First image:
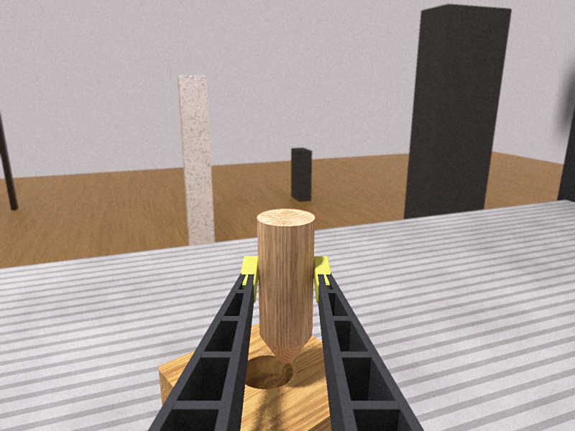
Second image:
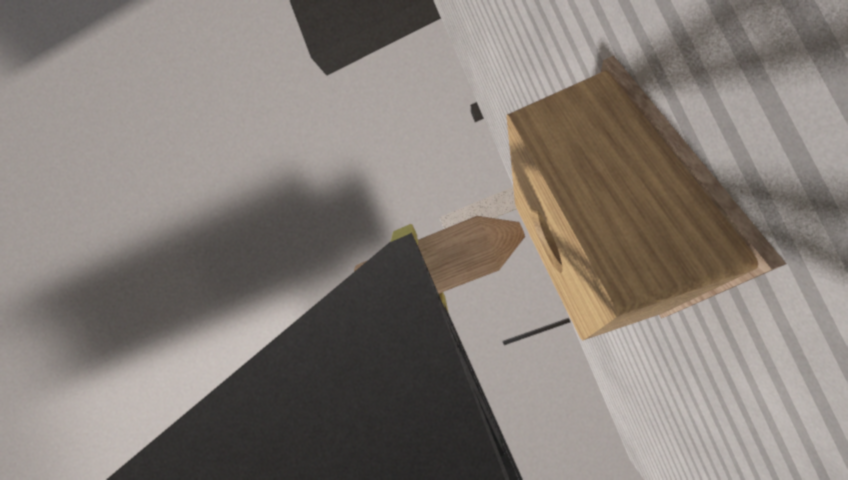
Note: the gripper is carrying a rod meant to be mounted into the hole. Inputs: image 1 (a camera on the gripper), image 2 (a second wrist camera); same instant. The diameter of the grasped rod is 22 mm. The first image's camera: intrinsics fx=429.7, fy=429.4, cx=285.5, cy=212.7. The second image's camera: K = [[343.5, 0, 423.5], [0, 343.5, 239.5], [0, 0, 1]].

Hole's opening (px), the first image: (266, 367)
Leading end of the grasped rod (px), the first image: (285, 359)
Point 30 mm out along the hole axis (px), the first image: (265, 306)
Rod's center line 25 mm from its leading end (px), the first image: (285, 306)
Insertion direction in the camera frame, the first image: [0.00, 0.96, 0.29]
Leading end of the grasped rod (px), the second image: (521, 229)
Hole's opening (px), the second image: (545, 238)
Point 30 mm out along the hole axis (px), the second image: (472, 267)
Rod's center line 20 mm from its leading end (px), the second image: (470, 249)
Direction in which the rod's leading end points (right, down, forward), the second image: [0.92, -0.37, -0.14]
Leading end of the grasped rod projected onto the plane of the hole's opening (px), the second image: (542, 221)
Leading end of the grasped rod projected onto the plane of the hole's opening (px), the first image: (285, 374)
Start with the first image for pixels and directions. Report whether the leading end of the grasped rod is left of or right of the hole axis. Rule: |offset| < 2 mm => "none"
Right
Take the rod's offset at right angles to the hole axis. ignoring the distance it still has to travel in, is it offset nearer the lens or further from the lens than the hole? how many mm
nearer the lens, 4.8 mm
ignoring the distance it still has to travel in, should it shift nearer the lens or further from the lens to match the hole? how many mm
further from the lens, 4.8 mm
